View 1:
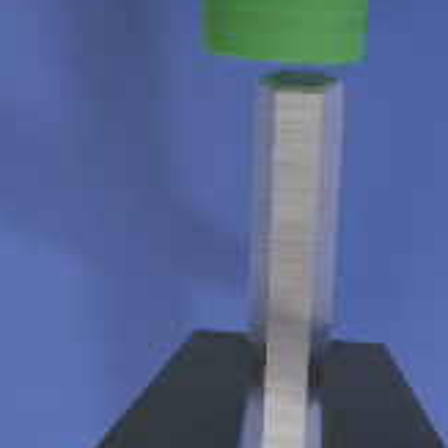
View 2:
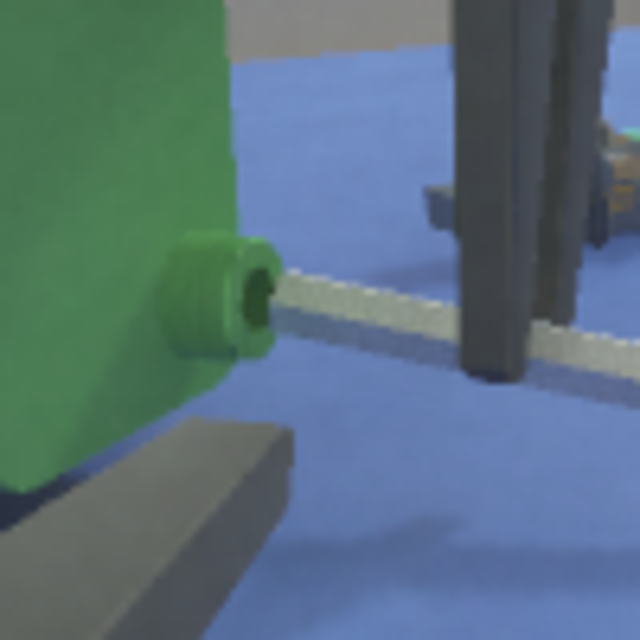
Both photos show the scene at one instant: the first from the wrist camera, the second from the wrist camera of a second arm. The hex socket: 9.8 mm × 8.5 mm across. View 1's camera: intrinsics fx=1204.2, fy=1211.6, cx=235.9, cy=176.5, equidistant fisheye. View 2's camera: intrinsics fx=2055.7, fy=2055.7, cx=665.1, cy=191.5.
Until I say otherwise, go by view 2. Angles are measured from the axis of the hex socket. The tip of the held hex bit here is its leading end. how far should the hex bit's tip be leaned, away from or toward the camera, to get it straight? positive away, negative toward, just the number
+2°

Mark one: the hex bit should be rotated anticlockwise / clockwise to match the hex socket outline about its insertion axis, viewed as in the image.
anticlockwise

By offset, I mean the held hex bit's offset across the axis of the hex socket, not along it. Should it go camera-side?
Yes.

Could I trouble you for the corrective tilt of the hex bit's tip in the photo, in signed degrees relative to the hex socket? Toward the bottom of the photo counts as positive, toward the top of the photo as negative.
+8°

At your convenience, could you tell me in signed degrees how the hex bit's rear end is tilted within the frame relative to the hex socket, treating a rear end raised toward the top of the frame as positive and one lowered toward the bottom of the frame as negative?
-8°

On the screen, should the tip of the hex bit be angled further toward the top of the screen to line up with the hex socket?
No
